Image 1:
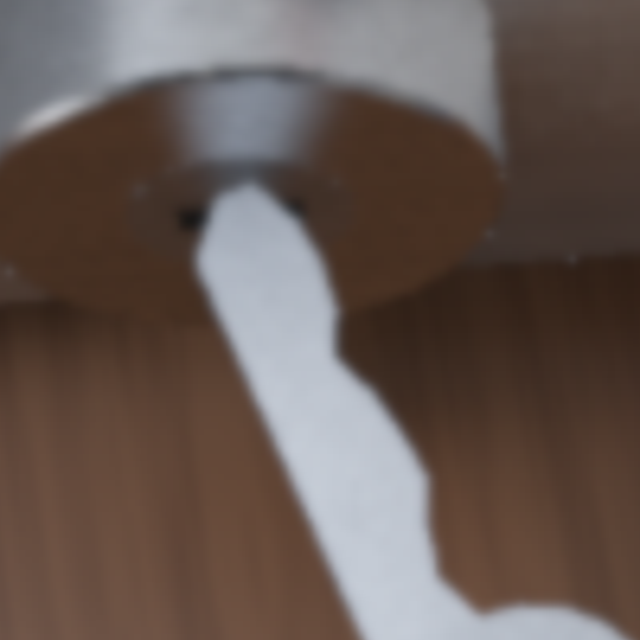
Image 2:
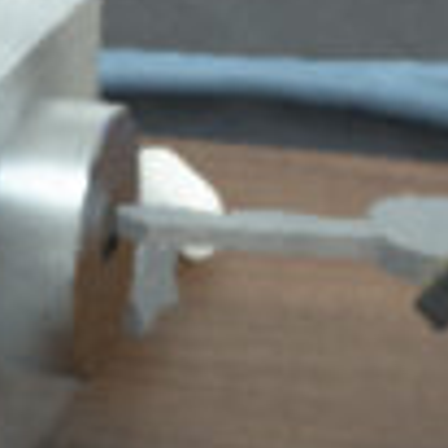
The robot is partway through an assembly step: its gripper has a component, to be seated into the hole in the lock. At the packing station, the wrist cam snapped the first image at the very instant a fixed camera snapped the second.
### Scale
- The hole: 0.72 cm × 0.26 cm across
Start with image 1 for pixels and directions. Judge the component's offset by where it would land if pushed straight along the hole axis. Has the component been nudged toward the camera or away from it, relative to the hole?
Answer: Toward it
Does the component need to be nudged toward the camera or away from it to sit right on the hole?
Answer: Away from it
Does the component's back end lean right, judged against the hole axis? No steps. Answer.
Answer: Yes
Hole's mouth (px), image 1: (241, 214)
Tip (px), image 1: (237, 200)
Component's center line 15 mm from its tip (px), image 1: (343, 436)
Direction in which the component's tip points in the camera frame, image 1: [-0.40, -0.90, 0.18]
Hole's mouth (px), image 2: (110, 244)
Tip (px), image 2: (116, 220)
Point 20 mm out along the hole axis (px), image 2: (293, 268)
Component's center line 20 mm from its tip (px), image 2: (300, 232)
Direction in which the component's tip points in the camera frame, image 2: [-1.00, -0.06, 0.00]
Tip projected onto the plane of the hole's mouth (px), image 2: (111, 220)
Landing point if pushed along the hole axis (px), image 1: (236, 190)
